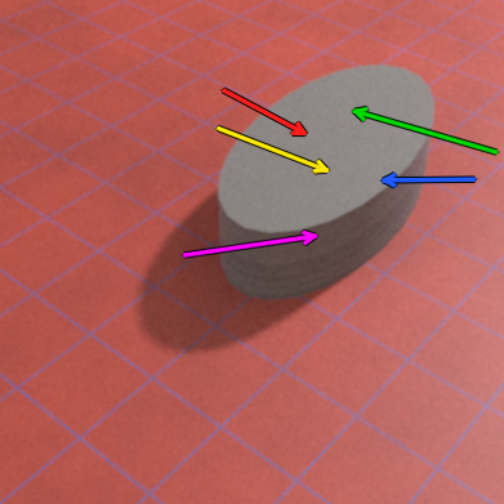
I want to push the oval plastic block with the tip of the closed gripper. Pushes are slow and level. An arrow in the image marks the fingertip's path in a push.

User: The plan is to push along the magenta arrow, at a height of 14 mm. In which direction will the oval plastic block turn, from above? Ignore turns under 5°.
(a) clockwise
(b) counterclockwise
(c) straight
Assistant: b
